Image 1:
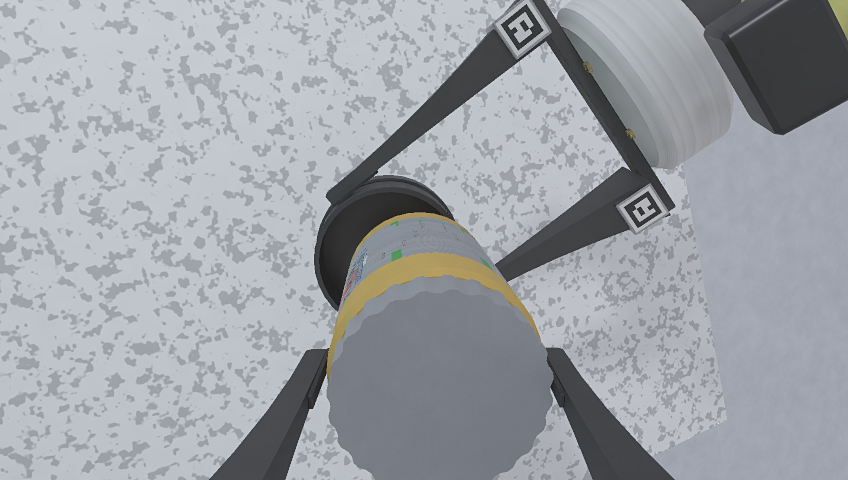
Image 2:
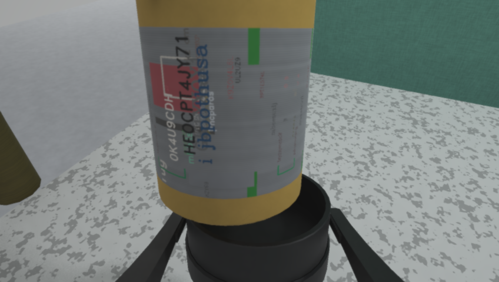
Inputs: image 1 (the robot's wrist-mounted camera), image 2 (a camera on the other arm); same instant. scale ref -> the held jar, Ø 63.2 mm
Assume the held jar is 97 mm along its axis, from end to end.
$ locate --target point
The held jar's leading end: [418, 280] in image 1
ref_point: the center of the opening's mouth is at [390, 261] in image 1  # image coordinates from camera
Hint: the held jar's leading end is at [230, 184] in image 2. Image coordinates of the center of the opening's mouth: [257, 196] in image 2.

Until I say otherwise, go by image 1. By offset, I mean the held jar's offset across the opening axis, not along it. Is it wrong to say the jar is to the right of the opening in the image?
No

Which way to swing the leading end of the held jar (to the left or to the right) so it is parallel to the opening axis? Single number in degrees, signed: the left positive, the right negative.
1

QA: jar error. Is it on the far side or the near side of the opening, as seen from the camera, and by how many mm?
Far side, 7.8 mm

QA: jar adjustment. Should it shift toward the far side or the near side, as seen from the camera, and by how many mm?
Near side, 7.8 mm
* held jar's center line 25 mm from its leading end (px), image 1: [422, 300]
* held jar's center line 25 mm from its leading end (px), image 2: [229, 133]
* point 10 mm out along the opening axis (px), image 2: [257, 178]
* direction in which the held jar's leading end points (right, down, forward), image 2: [-0.01, 0.93, 0.36]
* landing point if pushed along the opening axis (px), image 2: [231, 203]
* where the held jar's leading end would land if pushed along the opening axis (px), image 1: [417, 273]

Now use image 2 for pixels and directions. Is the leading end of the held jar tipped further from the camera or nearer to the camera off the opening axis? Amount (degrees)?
1 deg nearer
